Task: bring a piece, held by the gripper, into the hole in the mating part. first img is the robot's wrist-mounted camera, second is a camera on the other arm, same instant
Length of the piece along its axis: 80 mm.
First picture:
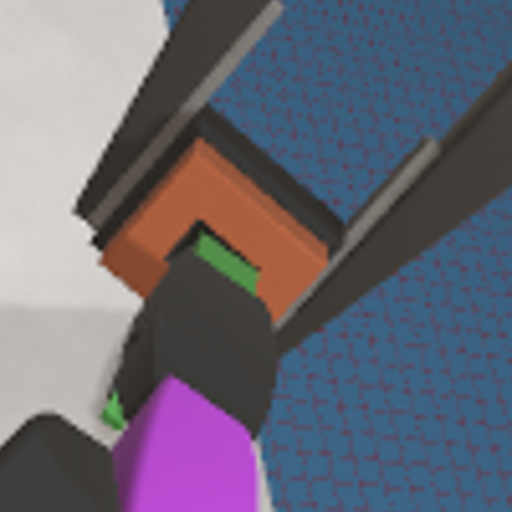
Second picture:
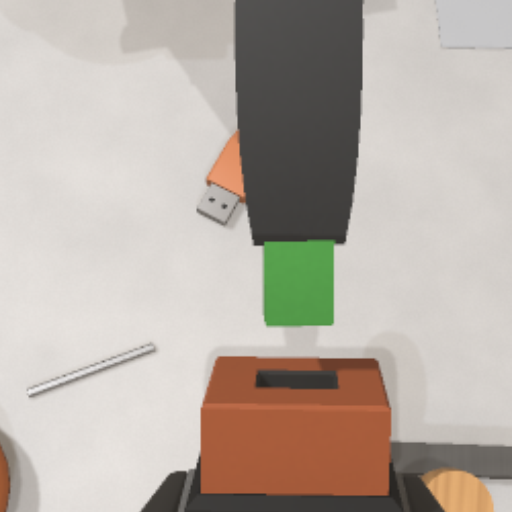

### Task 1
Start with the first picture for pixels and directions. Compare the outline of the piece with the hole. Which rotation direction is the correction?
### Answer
Clockwise
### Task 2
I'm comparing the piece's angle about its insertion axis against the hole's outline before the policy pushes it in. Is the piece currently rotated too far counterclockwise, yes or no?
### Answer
Yes.
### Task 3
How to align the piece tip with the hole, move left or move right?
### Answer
Left
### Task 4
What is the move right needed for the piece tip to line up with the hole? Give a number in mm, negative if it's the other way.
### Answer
-1
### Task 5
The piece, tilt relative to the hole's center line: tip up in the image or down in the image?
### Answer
Up
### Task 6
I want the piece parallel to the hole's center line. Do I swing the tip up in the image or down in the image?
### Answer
Down
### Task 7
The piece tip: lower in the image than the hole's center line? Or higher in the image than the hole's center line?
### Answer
Higher
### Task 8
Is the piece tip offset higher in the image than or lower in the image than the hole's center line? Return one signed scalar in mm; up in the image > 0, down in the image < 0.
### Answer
1
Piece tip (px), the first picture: (218, 267)
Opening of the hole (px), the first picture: (211, 264)
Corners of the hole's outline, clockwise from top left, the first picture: (199, 222), (255, 270), (224, 306), (167, 258)
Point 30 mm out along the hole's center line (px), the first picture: (194, 342)
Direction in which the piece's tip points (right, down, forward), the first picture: [0.12, -0.38, 0.92]
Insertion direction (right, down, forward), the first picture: [0.11, -0.34, 0.93]
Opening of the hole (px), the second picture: (296, 379)
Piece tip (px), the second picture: (298, 321)
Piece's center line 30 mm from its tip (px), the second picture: (297, 20)
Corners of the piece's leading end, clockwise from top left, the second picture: (263, 317), (329, 316), (334, 325), (265, 327)
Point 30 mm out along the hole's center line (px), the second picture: (301, 90)
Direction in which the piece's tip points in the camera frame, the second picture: [0.00, 0.99, 0.15]
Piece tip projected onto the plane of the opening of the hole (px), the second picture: (296, 384)
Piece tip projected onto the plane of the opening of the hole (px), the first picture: (221, 252)
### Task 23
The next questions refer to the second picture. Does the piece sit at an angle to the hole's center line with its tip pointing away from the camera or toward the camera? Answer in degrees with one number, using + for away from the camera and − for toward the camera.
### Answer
-2.0
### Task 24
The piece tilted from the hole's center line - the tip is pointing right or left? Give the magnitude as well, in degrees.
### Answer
Right, 1.1 degrees
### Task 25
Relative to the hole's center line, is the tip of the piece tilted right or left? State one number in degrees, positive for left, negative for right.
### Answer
-1.1
